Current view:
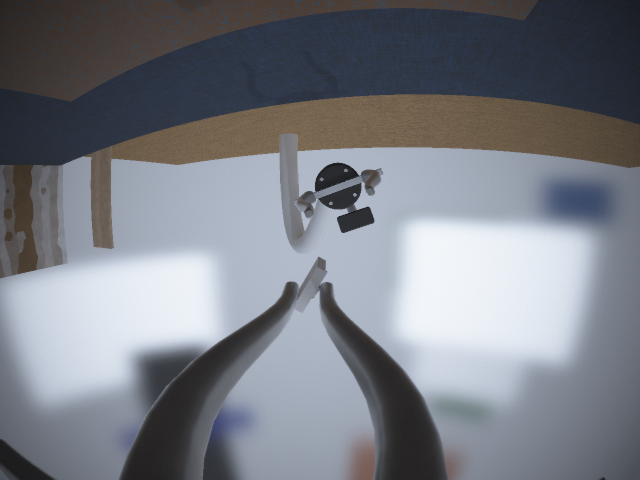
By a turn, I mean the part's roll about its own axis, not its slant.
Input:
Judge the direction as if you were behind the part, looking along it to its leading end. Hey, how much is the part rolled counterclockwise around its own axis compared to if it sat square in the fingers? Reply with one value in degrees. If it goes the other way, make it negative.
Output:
-29
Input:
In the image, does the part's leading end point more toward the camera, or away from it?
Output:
Away
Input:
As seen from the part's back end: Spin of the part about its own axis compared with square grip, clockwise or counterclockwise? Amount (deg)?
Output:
29° clockwise
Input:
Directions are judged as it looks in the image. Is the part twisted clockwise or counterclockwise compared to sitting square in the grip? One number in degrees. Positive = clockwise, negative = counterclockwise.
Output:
29
